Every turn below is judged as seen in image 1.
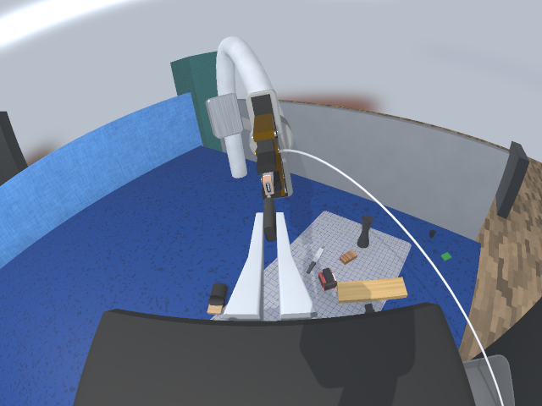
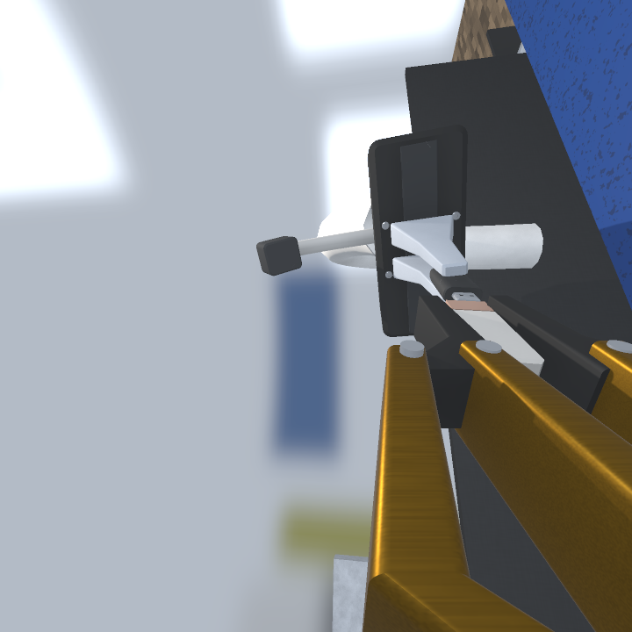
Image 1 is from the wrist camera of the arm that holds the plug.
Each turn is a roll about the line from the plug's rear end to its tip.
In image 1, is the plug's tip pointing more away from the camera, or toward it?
Away
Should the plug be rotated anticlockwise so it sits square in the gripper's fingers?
No
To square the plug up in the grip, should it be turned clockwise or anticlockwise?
Clockwise
